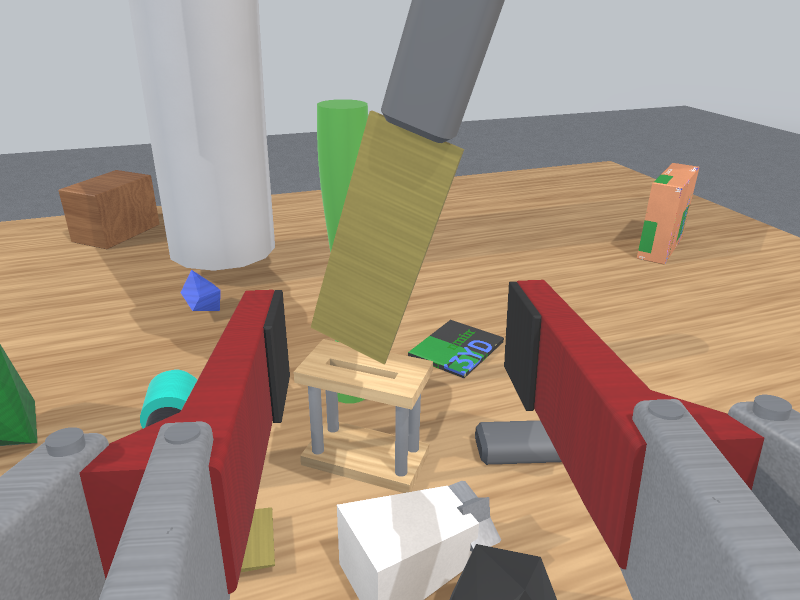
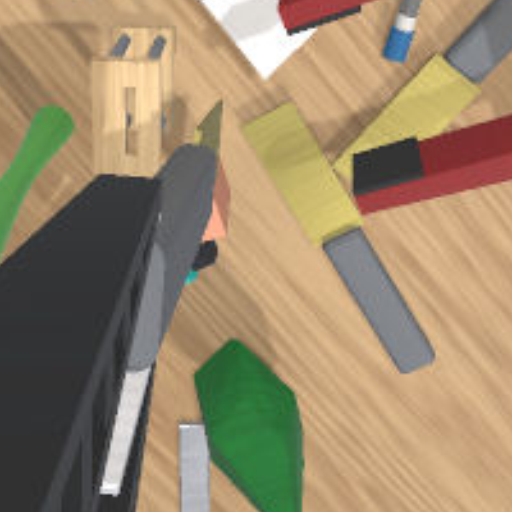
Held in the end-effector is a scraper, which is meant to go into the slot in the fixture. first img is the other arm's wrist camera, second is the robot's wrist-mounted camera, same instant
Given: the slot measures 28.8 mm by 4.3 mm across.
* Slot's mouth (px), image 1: [361, 368]
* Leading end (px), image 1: [347, 345]
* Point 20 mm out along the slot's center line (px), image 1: [360, 323]
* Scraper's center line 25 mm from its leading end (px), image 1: [369, 277]
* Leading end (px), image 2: [218, 137]
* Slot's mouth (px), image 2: [130, 121]
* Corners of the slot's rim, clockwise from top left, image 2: [124, 86], [135, 87], [136, 155], [125, 155]
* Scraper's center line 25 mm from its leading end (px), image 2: [211, 150]
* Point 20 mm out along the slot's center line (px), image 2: [120, 144]
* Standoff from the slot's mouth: 33.6 mm
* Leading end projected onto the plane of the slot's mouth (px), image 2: [224, 99]
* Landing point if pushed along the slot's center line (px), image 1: [350, 431]
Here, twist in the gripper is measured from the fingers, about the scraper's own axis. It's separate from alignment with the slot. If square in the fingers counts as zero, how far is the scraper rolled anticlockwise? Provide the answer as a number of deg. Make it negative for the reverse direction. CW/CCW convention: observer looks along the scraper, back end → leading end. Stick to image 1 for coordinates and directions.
0
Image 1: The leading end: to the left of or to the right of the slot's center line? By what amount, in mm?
4.5 mm left
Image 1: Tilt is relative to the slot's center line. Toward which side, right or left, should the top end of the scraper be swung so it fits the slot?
left
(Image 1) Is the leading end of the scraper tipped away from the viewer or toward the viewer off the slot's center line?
Away
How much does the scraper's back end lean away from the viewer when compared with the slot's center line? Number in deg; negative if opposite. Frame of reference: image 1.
-5
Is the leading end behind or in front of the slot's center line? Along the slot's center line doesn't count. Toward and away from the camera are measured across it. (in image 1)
In front
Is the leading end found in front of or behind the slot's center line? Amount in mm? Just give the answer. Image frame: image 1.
37.4 mm in front
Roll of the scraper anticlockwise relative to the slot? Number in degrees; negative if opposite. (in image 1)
-2
